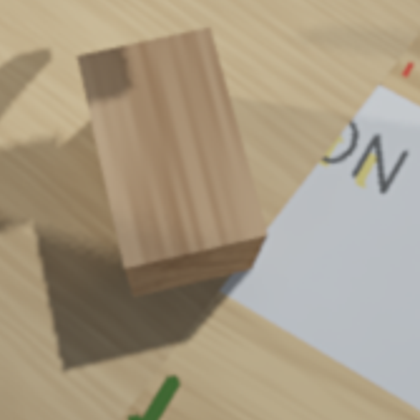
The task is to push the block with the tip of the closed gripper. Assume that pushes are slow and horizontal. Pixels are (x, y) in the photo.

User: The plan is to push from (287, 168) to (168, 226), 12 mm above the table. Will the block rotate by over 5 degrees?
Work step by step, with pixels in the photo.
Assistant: In the photo, it goes mostly left.
The center of mass is at (170, 169). Projected to the push's height, it's at (170, 178).
The push's line passes below the center of mass.
Pushing left, below the center of mass, turns it clockwise.
Answer: Yes
